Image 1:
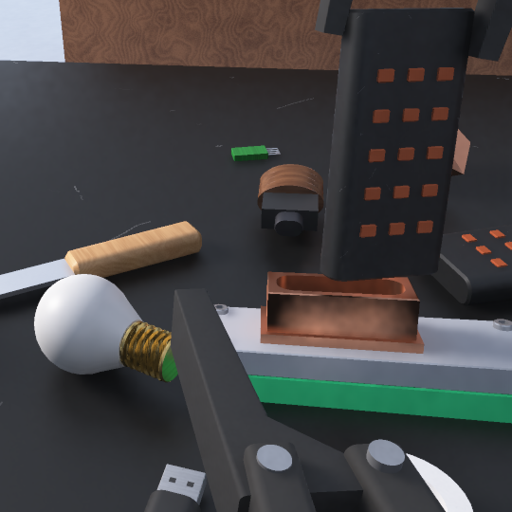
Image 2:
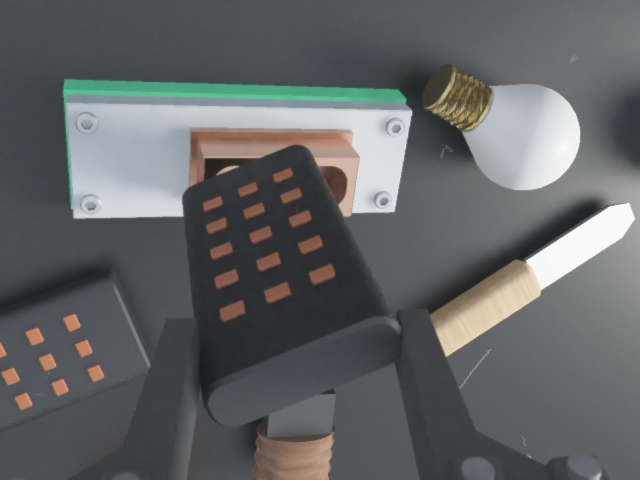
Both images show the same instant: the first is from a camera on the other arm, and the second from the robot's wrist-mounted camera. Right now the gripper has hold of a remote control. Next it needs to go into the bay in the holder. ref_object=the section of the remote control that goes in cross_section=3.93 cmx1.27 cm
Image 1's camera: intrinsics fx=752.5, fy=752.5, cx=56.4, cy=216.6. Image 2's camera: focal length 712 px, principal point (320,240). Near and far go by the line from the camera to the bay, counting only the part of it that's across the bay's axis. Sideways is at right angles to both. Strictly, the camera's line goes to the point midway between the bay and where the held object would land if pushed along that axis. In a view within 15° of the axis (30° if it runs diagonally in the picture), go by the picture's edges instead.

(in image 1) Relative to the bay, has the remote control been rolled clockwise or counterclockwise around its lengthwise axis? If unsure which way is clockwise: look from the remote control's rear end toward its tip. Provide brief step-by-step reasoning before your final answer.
Across its tip, its midline runs from (325,276) to (429,268)
Matched to the bay, that would run from (318,267) to (440,277)
So it's rolled about 25° counterclockwise
Answer: Counterclockwise

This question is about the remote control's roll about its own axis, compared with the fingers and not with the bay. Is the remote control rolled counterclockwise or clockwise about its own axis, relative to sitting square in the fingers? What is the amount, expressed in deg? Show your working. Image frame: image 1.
Across its tip, its midline runs from (325,276) to (429,268)
Square in the fingers, that would run from (319,270) to (438,274)
So it's rolled about 18° counterclockwise
Answer: Counterclockwise, 18°

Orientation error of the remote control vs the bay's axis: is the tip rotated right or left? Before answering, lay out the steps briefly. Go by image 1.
Tip at (378,272)
50 mm back along its center line: (396,121)
If it were straight, that would be at (389,121)
The difference has a component of 7.0 px right
At about 3.51 px/mm, that's 7.0 / 3.51 = 2.0 mm
Its rear end leans asin(2.0 / 50) = 2° that way, so its tip points left
Answer: Left

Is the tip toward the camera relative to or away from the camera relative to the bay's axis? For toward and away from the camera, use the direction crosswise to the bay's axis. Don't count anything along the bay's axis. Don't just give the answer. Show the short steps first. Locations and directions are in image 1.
Image 1: tip at (378,272), bay at (339,284)
Image 2: tip at (249,182), bay at (281,188)
Let g be the gap along the axis, d the offset away from image 1's camera, and s the offset to the right in image 1
s ≈ 11.9 mm
In image 1 it looks 5.1 mm out along the axis: 0.93 g + 0.36 d - 0.01 s = 5.1
In image 2 it looks -7.6 mm across the axis (right is positive): -0.58 d - 0.82 s = -7.6
Solving: g = 7.1 mm, d = -3.7 mm
Answer: Toward
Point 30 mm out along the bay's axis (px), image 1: (344,200)
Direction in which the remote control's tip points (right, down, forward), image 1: [0.01, 0.96, 0.28]
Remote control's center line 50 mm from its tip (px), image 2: (277,277)
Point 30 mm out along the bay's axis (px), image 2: (304,236)
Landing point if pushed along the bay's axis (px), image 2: (245,172)
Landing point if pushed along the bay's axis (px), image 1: (376,292)
